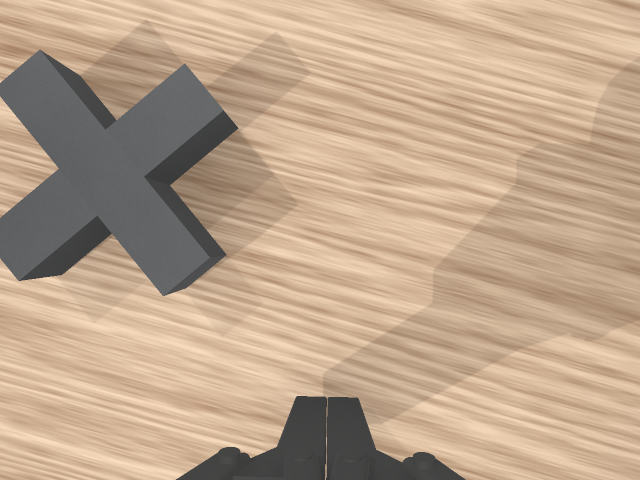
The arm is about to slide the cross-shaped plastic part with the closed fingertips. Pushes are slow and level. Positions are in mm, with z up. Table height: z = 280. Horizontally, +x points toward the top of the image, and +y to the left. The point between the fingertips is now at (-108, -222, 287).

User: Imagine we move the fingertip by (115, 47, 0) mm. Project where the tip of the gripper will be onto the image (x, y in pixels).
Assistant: (172, 43)

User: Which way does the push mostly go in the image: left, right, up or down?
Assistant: up

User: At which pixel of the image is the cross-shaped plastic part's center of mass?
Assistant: (118, 177)

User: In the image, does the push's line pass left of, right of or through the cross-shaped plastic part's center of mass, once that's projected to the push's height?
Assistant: Right of it

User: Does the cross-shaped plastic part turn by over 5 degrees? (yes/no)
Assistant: yes

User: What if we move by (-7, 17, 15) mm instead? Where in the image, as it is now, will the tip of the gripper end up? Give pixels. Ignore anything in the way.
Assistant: (262, 470)

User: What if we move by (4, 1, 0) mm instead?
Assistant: (322, 410)
